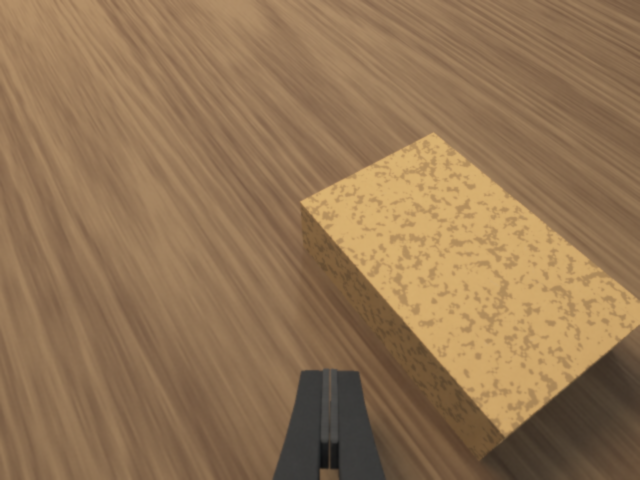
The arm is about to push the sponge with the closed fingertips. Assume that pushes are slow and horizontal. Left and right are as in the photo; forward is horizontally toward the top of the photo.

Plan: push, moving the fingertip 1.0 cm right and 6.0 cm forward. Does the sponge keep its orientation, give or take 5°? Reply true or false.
false

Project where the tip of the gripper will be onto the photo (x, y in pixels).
[355, 215]

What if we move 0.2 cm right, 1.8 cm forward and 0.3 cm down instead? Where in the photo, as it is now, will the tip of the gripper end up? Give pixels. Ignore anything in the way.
[336, 327]

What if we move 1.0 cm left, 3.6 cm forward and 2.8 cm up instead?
[293, 218]

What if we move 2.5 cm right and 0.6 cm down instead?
[416, 386]
